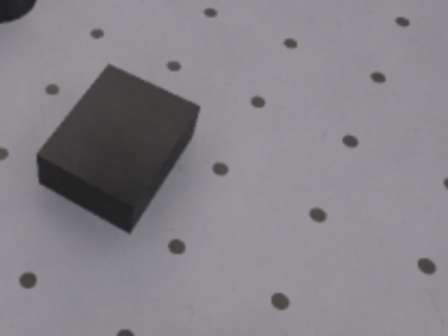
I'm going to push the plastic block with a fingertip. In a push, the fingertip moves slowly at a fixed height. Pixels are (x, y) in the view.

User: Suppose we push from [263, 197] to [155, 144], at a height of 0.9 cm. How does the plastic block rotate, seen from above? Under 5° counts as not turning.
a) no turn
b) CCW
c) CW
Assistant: b
